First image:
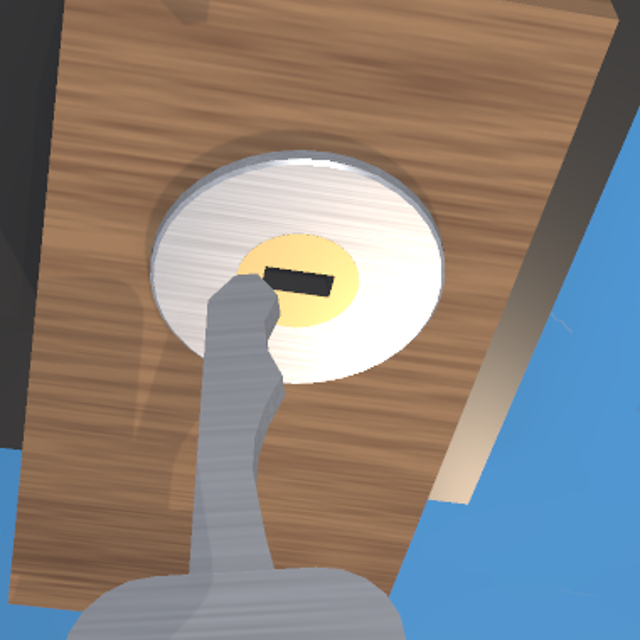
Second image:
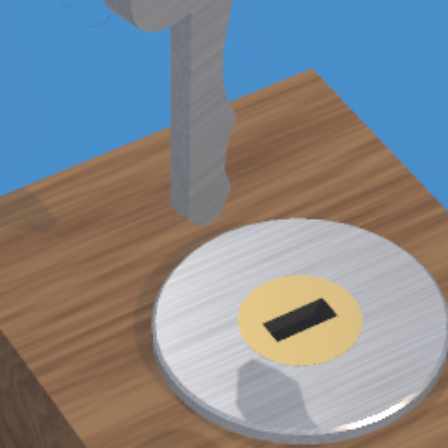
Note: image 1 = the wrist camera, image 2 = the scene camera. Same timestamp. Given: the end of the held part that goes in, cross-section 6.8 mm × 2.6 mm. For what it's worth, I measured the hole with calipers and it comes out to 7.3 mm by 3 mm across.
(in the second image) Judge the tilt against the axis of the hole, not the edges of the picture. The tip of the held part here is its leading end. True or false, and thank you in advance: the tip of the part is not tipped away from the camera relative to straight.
False
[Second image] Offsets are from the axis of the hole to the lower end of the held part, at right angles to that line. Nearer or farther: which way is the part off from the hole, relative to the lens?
Farther
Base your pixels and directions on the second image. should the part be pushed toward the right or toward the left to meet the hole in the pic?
toward the right
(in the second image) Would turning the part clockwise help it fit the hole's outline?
Yes.
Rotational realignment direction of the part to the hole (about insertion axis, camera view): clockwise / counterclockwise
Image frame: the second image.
clockwise
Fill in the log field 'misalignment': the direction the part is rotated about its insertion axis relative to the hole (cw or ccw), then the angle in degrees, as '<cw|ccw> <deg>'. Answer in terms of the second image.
ccw 17
